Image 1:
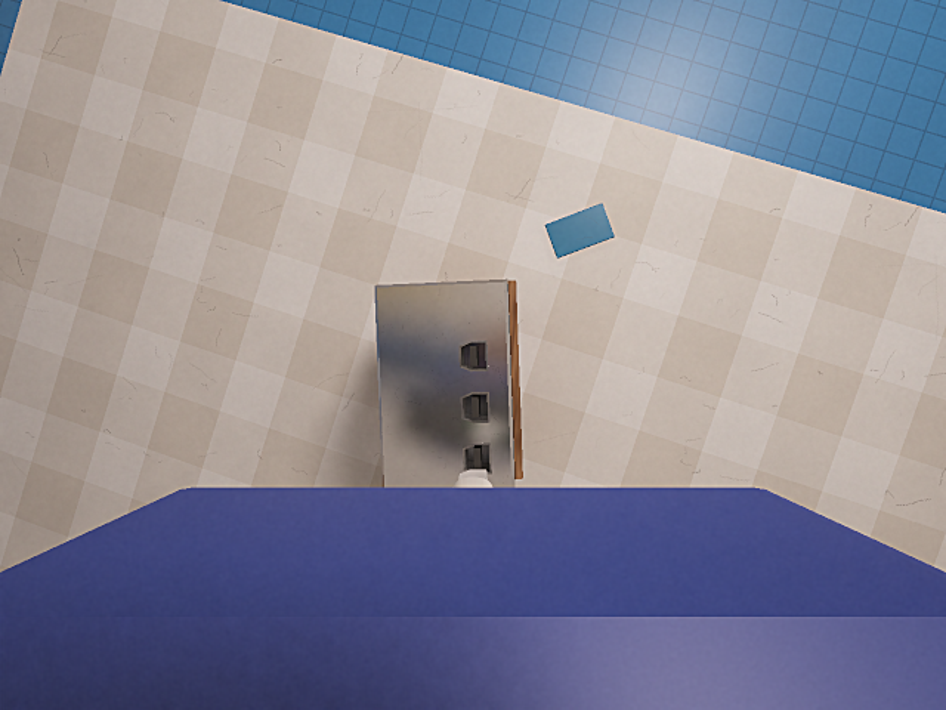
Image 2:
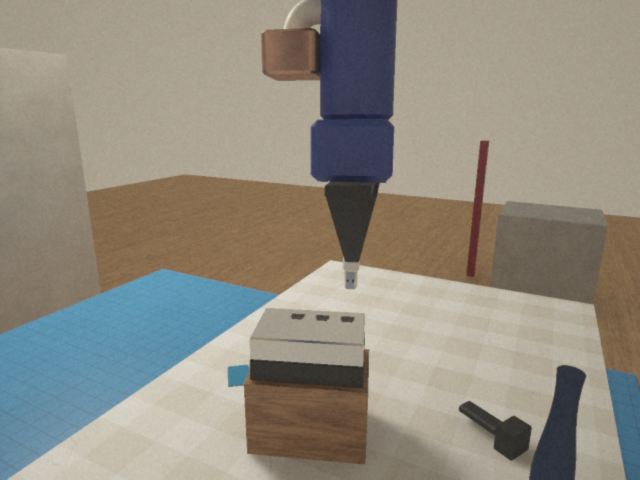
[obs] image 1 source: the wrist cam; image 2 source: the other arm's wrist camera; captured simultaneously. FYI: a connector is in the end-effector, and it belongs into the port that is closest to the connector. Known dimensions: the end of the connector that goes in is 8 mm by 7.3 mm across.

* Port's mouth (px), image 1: (477, 458)
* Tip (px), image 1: (473, 483)
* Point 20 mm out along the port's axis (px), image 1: (473, 476)
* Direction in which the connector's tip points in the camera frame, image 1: [0.00, 0.00, 1.00]
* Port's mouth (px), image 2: (347, 319)
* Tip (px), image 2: (350, 287)
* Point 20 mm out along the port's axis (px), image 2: (348, 291)
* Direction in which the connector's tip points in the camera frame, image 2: [0.00, 0.97, 0.22]
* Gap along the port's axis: 22.4 mm
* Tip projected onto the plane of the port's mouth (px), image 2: (349, 319)
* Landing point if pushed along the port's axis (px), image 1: (477, 463)
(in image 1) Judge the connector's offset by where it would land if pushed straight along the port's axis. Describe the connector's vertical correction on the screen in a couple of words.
Move it up
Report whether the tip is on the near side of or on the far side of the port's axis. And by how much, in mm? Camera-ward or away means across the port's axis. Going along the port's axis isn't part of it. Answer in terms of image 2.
0.1 mm to the near side
